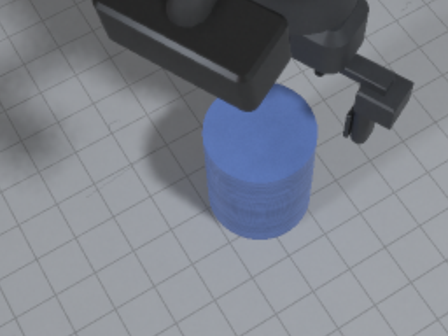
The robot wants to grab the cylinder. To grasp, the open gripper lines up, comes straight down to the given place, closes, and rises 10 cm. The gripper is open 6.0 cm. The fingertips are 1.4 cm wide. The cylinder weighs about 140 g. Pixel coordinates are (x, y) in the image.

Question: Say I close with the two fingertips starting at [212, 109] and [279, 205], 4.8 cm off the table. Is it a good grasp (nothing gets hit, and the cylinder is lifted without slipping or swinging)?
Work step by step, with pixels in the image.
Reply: Way in: clear.
The fingers overlap it by 2.0 cm from their tips.
Width at the pads: 5.2 cm
Once gripped, the pads press on it head-on.
Weight: about 140 g
Center of mass: [259, 163], 0.7 cm horizontally from the middle of where it's gripped
The pads can hold that.
Answer: Yes.
